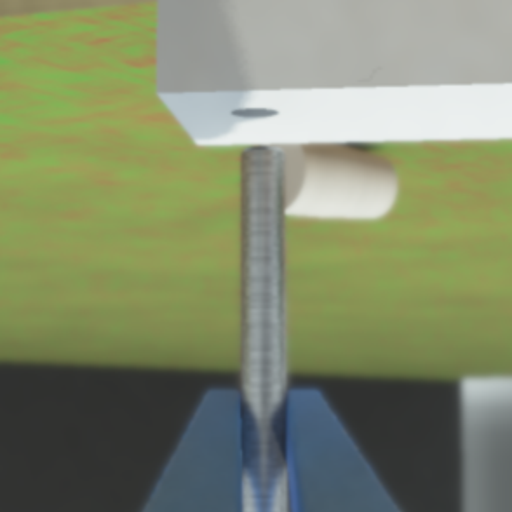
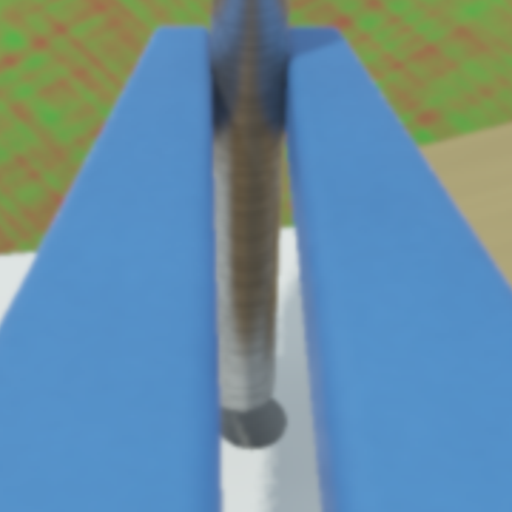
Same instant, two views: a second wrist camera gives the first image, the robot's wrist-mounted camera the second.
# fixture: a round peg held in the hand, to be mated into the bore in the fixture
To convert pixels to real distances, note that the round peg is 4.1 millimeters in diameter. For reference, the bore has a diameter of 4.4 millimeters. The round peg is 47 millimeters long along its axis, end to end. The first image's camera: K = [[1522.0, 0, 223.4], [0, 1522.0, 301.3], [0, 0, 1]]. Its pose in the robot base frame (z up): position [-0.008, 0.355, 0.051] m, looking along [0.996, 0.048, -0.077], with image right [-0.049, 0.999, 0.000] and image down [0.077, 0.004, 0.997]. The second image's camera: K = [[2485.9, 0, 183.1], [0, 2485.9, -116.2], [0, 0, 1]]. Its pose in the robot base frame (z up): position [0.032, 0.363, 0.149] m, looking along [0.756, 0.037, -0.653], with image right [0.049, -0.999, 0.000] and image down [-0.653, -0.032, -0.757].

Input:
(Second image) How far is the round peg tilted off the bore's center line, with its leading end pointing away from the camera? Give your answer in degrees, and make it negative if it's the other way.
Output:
0.0
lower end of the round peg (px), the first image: (262, 149)
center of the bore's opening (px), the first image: (255, 112)
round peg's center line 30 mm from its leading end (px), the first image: (263, 485)
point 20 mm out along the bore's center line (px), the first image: (255, 335)
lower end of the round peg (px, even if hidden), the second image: (241, 387)
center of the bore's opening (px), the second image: (251, 420)
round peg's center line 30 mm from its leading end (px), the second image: (249, 33)
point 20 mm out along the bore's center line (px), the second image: (257, 202)
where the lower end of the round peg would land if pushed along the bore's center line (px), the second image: (240, 420)
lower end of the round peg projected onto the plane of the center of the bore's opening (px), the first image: (262, 112)
